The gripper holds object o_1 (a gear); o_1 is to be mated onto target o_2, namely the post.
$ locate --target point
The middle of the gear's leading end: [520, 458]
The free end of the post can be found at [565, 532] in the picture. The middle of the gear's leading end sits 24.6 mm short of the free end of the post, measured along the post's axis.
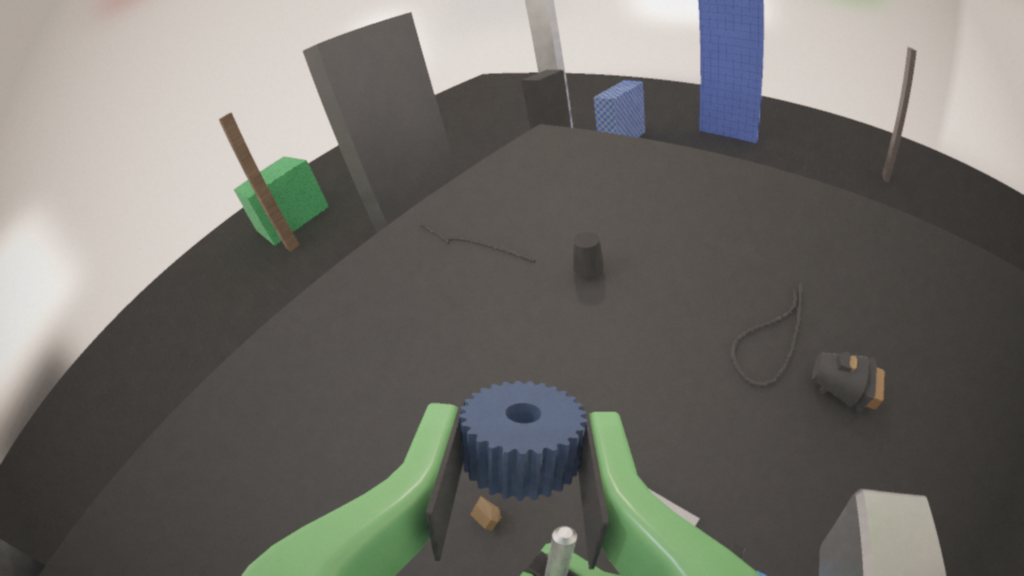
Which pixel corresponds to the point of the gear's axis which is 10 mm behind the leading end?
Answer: [523, 416]
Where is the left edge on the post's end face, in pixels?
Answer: [558, 531]
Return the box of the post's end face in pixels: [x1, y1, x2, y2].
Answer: [558, 527, 572, 537]
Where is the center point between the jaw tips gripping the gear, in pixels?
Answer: [522, 428]
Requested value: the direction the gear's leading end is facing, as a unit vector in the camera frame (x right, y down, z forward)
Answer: [-0.03, 0.96, 0.29]
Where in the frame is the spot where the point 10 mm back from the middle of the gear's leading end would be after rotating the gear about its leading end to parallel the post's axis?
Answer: [523, 416]
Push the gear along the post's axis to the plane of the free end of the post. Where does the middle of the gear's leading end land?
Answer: [515, 535]
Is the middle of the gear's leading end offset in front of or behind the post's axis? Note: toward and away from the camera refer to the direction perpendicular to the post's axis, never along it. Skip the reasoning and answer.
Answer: In front
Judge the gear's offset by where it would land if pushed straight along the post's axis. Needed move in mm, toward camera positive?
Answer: -2.7 mm
